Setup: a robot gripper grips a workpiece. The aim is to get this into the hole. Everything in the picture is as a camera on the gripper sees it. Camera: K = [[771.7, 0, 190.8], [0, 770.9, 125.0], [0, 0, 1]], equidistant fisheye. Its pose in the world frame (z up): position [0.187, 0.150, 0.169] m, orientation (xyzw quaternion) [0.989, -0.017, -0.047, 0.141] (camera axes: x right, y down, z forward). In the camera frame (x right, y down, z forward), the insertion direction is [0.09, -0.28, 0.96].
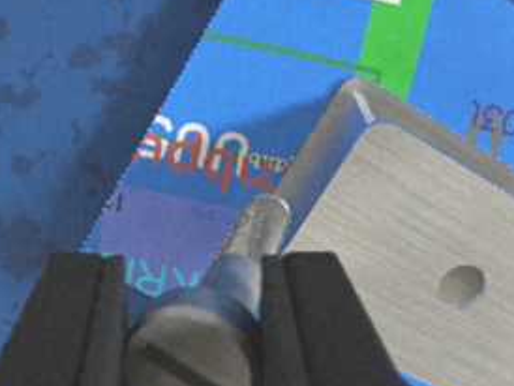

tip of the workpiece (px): x=267, y=215
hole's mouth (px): x=462, y=287
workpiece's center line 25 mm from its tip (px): x=240, y=270
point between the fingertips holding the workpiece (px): x=193, y=326
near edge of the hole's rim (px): x=457, y=266
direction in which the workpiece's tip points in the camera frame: [0.25, -0.19, 0.95]

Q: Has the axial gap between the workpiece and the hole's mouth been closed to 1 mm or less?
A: yes
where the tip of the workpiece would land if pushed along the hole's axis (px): x=267, y=213

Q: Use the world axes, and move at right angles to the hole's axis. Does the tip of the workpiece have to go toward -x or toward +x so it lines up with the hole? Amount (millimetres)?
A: 35.2 mm +x

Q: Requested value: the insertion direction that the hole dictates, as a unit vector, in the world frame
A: [0.00, 0.00, -1.00]

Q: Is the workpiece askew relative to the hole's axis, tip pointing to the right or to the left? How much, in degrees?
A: 7° right

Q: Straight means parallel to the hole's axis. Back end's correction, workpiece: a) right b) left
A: a

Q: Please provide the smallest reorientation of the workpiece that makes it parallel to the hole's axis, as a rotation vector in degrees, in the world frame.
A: [5, 9, 0]

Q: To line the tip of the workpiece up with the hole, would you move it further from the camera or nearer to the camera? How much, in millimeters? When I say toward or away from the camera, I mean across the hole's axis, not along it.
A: 25.0 mm further

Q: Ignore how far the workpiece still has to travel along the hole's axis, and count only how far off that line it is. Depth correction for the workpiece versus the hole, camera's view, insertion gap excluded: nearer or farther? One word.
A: farther

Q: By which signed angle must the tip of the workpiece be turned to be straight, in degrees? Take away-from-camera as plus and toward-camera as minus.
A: -7°

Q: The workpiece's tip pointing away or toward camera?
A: away
